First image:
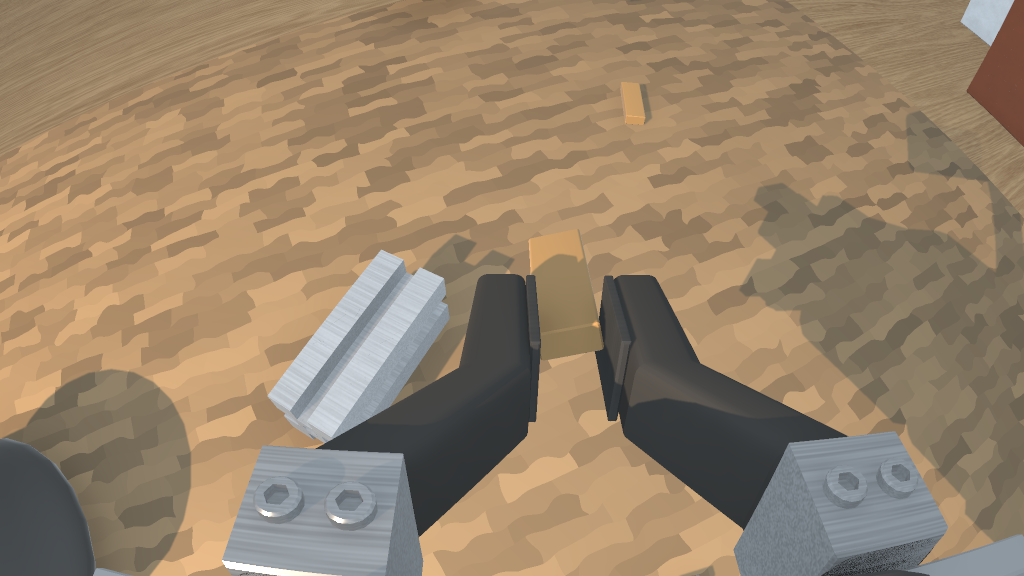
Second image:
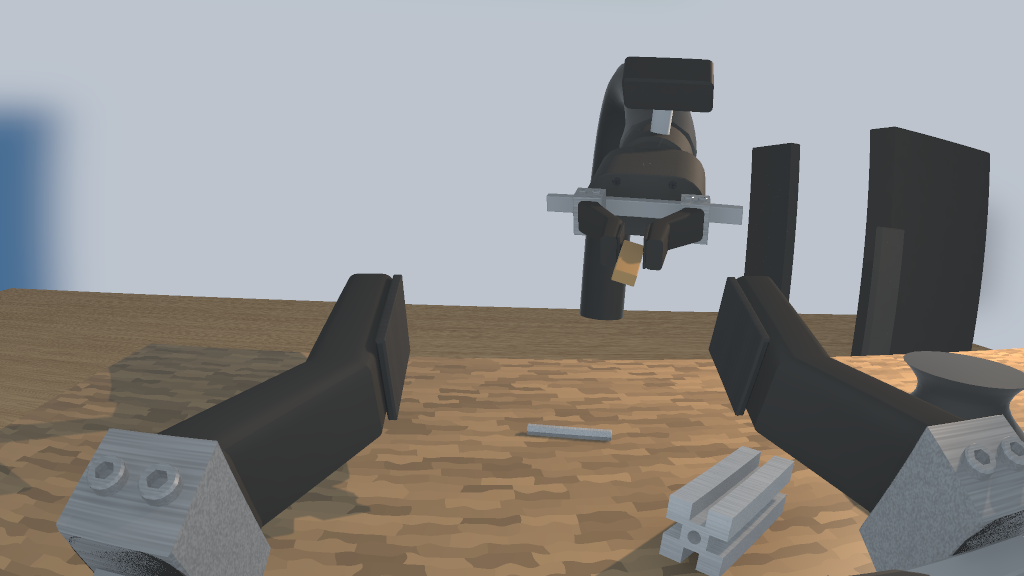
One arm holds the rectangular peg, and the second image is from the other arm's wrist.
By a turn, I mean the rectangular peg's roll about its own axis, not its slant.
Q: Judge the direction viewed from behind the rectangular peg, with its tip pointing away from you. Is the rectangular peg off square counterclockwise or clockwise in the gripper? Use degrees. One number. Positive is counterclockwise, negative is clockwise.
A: +14
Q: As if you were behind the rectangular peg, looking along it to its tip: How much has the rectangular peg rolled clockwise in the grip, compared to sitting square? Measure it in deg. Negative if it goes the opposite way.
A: -14
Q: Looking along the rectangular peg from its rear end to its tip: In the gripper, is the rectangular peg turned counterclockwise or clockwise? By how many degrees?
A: Counterclockwise, 14°
